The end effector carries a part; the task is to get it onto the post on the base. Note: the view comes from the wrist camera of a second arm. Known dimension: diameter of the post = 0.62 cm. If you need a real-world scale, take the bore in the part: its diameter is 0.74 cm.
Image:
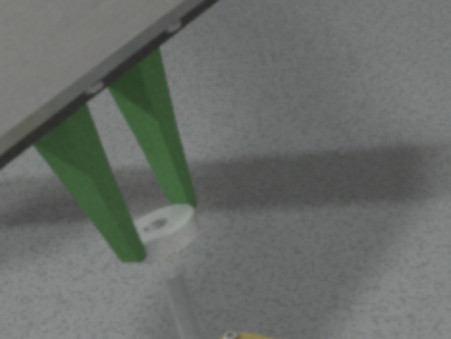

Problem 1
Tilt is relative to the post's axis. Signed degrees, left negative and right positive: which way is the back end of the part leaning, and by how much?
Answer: -10°
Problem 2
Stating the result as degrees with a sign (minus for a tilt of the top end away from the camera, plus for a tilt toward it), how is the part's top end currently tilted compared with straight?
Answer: -10°
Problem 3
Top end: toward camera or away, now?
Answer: away
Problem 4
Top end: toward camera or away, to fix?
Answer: toward
